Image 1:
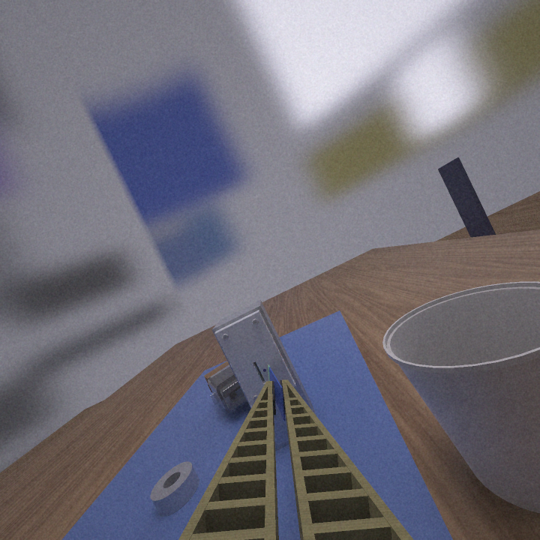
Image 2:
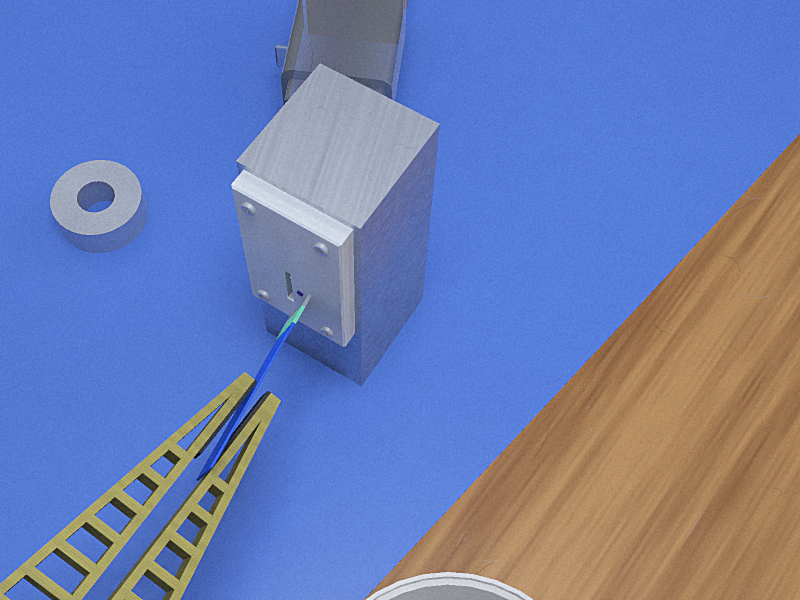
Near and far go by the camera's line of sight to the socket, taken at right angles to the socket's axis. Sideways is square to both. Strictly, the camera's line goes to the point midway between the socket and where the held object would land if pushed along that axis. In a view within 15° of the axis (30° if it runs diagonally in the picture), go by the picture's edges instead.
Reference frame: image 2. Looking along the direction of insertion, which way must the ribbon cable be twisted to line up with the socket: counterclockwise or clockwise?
counterclockwise
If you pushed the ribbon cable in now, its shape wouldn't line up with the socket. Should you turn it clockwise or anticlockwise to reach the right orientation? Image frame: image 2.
Turn it anticlockwise.
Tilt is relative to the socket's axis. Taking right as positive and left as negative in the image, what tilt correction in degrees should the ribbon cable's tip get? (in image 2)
6°
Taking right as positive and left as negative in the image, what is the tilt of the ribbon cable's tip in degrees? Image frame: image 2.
-6°
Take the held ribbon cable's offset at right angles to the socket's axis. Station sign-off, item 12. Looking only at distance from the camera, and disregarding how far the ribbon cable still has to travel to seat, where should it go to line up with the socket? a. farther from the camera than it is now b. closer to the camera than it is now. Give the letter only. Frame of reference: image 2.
b
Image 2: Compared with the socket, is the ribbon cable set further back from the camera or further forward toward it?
Further back
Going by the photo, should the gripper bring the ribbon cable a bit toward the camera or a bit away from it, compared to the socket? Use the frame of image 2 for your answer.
A bit toward the camera, 2 mm.
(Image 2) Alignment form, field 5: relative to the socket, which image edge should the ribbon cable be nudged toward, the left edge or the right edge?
Left edge
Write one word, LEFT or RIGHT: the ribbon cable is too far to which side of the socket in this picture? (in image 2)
RIGHT
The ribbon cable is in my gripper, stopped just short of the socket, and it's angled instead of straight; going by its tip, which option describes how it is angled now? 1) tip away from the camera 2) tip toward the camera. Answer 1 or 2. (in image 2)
1
